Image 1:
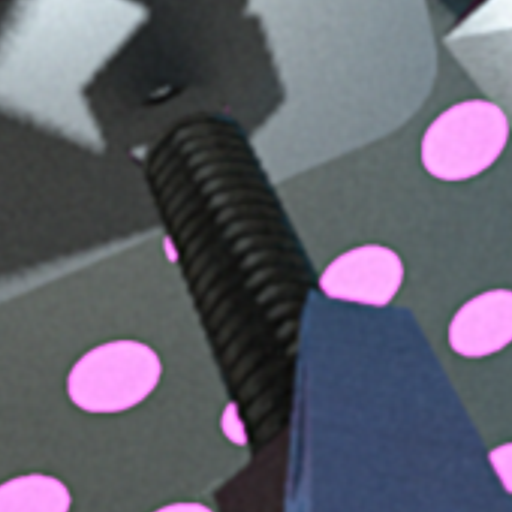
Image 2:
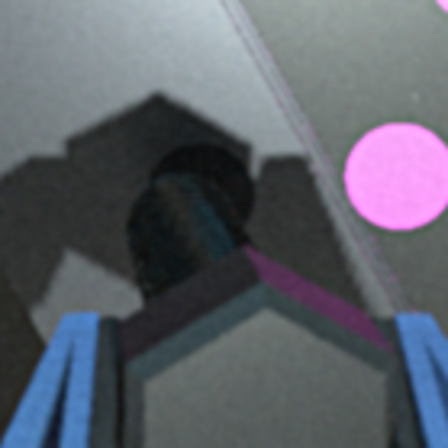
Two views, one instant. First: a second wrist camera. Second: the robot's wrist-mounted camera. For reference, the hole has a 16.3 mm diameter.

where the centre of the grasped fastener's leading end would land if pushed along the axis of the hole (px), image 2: (180, 200)
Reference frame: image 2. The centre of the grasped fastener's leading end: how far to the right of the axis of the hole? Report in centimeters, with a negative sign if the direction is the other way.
-0.31
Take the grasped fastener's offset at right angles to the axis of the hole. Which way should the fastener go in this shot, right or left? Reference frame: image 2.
It should go right.
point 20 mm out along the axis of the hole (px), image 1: (215, 216)
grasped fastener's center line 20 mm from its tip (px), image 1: (241, 259)
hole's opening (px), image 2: (200, 195)
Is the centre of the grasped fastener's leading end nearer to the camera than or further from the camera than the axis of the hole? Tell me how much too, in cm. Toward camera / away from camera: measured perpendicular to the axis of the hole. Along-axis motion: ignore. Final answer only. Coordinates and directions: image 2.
0.08 cm further
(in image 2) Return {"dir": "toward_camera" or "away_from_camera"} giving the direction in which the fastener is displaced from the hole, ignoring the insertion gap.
{"dir": "away_from_camera"}
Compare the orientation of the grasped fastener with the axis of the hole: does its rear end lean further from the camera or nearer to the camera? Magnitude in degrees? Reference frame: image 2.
5 deg nearer
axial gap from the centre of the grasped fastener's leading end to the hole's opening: 0.93 cm
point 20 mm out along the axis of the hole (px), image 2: (203, 254)
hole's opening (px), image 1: (178, 131)
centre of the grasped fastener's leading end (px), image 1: (193, 150)
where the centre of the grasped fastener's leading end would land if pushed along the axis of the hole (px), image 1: (177, 114)
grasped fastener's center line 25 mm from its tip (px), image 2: (206, 294)
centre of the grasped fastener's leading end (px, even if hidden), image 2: (180, 226)
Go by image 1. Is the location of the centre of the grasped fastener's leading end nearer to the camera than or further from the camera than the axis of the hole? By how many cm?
0.31 cm nearer
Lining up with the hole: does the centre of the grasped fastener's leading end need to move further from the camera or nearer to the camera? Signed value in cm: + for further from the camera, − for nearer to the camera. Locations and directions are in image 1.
0.31
